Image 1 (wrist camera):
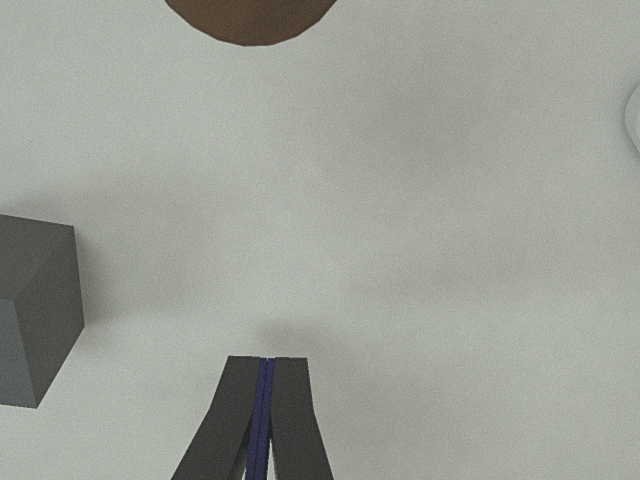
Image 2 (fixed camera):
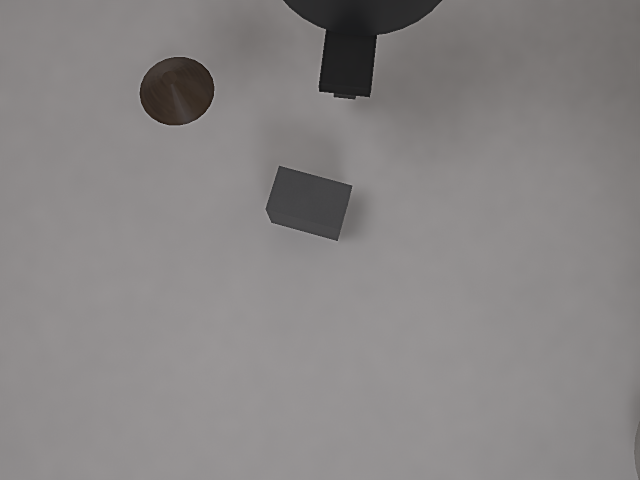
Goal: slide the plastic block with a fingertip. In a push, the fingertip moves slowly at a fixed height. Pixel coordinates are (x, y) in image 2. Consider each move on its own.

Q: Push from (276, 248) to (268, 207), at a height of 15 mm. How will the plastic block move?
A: It slides, and turns clockwise by about 40° (seen from above).

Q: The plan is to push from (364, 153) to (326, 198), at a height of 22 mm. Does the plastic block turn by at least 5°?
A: Yes

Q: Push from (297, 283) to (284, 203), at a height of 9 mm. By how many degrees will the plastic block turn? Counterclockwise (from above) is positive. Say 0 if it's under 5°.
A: -45
